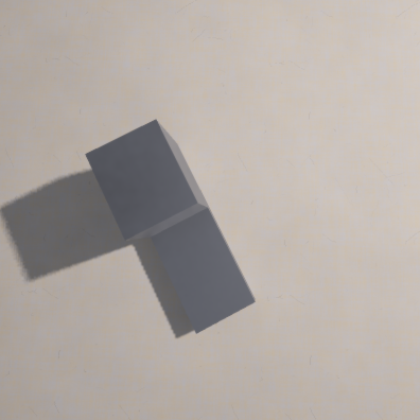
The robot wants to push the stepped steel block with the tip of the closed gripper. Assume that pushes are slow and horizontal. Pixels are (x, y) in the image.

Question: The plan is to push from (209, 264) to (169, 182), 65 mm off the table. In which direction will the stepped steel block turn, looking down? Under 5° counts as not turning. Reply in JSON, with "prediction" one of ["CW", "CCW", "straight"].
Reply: {"prediction": "CCW"}
